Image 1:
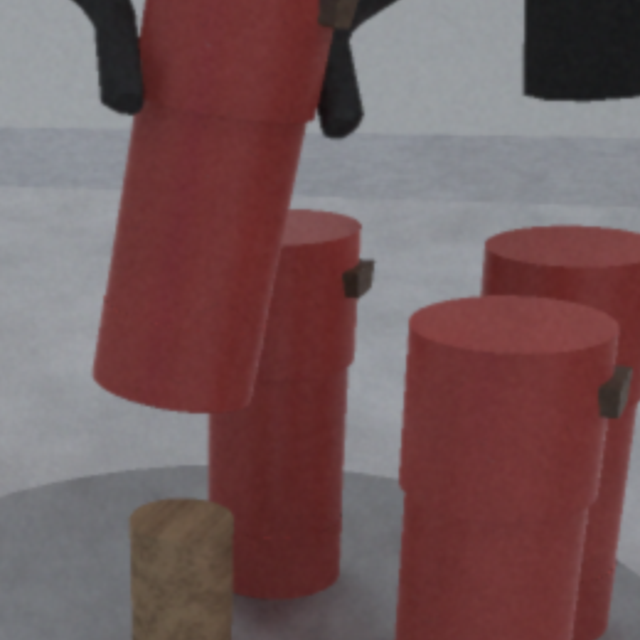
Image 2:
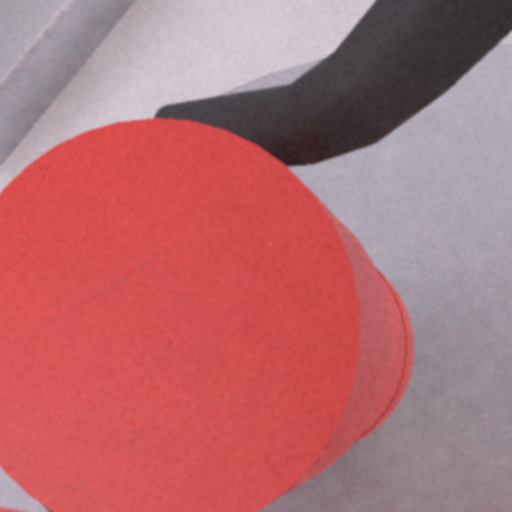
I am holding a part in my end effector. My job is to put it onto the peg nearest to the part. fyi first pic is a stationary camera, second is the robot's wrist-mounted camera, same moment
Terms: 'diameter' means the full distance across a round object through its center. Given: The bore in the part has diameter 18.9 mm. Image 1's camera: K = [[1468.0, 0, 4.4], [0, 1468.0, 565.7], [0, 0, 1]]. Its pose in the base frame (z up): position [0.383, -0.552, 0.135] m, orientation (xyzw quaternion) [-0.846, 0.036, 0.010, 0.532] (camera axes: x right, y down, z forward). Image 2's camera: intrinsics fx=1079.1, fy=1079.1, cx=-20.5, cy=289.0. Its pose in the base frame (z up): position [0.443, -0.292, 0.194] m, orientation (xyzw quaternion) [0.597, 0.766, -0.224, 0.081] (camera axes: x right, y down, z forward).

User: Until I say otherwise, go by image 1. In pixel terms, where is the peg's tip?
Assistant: x=181, y=518
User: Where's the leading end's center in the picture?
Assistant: x=170, y=386
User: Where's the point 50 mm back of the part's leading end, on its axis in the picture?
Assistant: x=226, y=81
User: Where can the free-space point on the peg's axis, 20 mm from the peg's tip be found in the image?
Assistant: x=180, y=409
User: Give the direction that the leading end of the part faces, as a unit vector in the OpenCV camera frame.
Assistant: [-0.13, 0.90, 0.41]
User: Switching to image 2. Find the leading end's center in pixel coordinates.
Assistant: x=300, y=346
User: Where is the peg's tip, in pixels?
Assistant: x=287, y=376
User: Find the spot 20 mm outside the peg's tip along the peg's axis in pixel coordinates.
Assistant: x=266, y=349
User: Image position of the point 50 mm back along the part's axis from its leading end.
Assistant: x=211, y=335
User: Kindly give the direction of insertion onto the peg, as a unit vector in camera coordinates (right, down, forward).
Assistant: [0.39, 0.25, 0.89]
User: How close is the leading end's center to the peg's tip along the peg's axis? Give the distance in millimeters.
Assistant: 22.5 mm
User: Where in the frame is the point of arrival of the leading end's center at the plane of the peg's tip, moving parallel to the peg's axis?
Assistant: x=320, y=377
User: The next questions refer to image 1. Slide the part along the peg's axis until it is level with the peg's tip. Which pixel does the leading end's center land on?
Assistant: x=171, y=508
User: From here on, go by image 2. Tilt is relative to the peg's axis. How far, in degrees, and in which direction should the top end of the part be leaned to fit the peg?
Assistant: 2° to the right
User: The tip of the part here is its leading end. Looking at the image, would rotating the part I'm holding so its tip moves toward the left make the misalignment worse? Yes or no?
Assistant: No
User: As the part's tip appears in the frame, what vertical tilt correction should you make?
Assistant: Tip tilted down
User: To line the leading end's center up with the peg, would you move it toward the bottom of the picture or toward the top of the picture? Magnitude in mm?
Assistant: up, 0.5 mm
